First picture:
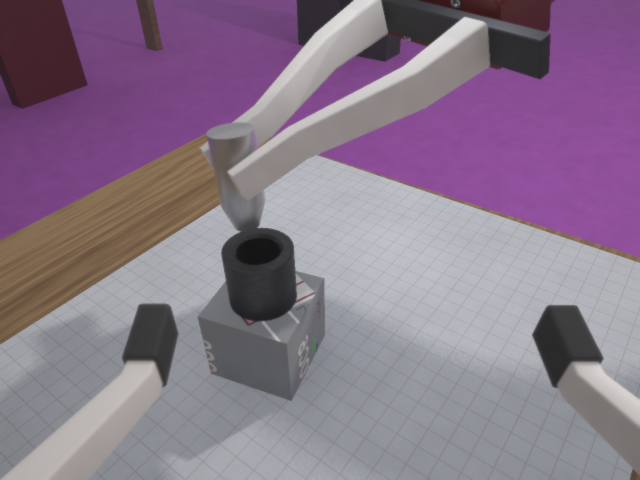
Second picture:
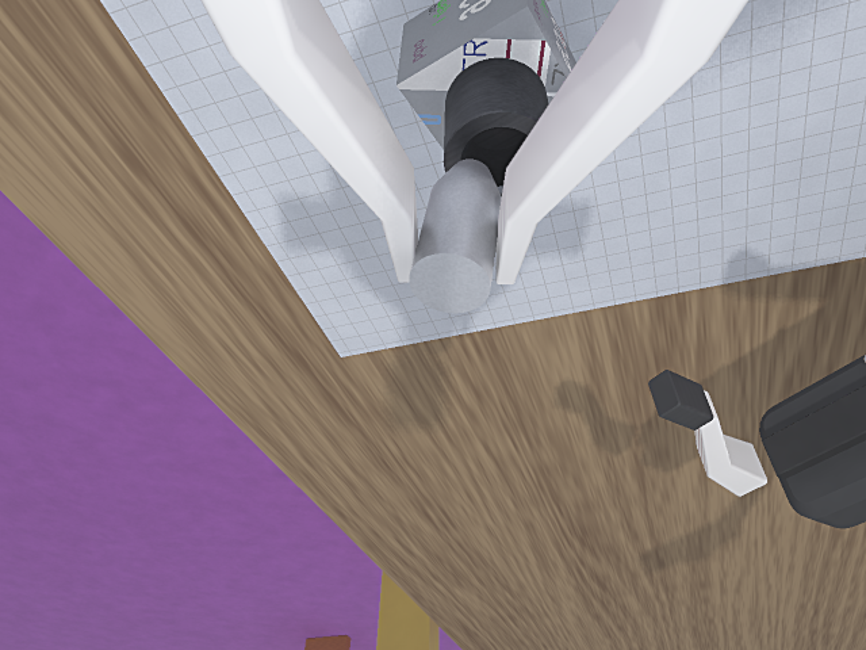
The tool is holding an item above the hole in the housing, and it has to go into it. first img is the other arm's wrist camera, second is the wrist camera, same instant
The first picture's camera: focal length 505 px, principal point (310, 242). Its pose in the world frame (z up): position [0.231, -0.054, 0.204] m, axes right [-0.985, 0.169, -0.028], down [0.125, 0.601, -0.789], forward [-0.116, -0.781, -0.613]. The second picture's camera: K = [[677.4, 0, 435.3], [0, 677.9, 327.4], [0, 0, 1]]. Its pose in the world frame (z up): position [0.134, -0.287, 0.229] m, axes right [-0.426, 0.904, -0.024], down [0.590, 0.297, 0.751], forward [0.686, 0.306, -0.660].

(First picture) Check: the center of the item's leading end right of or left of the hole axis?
left

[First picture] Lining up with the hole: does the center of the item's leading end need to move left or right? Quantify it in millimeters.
right, 3.2 mm

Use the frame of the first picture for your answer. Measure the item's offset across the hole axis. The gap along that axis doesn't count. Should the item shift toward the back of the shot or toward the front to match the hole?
Toward the front

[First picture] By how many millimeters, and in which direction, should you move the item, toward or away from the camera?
7.5 mm toward the camera

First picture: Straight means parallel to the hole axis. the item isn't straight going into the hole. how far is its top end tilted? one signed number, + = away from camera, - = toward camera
+6.9°

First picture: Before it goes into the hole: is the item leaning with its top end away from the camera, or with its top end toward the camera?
away

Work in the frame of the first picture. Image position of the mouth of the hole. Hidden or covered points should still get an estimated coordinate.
(257, 248)

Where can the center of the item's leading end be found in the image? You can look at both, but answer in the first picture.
(247, 225)

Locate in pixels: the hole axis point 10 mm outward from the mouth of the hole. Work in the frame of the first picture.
(255, 230)

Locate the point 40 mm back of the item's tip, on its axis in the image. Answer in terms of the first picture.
(231, 136)

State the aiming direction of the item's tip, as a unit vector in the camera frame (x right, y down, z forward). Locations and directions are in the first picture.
[0.09, 0.85, 0.52]

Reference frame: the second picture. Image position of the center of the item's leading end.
(470, 176)

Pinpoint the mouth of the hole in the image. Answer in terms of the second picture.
(499, 161)

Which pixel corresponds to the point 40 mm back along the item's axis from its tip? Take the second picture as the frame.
(450, 277)

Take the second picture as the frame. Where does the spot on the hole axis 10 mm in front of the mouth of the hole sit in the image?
(501, 183)

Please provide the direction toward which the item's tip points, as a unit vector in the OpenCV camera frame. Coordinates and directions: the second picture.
[0.15, -0.73, 0.66]

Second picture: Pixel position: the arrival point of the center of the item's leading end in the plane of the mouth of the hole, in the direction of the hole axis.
(470, 160)

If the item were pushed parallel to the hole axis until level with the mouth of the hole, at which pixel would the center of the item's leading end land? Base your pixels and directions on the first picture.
(249, 239)

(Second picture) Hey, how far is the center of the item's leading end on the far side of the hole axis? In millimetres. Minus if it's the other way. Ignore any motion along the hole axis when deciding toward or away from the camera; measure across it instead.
-1.1
